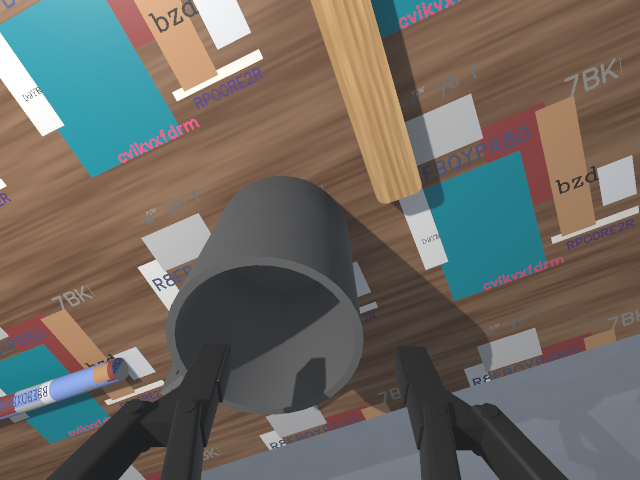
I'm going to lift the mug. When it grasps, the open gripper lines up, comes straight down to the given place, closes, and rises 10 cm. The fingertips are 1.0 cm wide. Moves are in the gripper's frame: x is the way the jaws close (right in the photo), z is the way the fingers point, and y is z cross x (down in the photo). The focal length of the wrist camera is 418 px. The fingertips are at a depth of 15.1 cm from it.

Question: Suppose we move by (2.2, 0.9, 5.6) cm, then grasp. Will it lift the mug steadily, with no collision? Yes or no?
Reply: Yes

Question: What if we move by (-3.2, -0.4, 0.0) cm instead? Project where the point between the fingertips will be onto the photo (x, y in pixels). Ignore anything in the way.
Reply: (223, 347)

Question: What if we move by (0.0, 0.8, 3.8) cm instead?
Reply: (314, 313)
